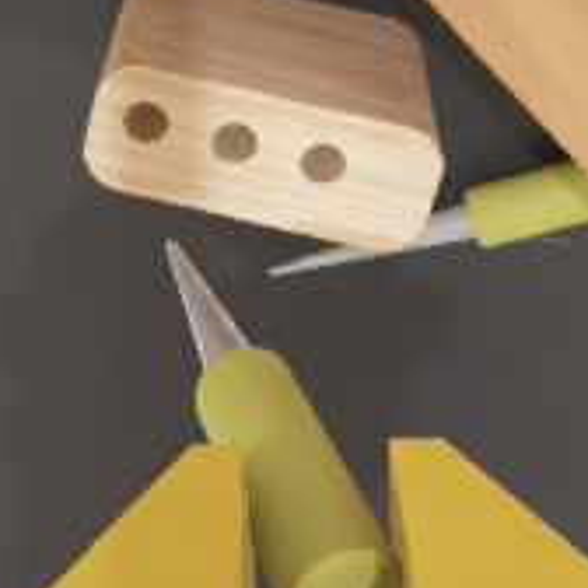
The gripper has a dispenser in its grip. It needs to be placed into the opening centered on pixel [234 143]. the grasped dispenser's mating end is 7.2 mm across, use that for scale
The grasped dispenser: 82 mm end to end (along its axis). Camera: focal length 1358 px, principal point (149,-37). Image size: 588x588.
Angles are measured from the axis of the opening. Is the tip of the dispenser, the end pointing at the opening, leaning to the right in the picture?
No
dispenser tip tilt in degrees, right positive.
-16
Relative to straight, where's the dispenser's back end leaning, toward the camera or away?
It's leaning toward the camera.
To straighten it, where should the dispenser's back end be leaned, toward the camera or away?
It should be leaned away from the camera.
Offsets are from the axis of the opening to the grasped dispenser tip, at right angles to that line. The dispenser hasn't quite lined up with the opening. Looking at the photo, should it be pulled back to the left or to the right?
It should be pulled back to the right.
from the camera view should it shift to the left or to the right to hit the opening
to the right
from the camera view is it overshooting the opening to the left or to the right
to the left
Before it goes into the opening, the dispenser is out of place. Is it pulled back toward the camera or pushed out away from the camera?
Pushed out
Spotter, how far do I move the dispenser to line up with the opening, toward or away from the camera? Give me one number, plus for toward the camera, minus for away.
+3.9 mm
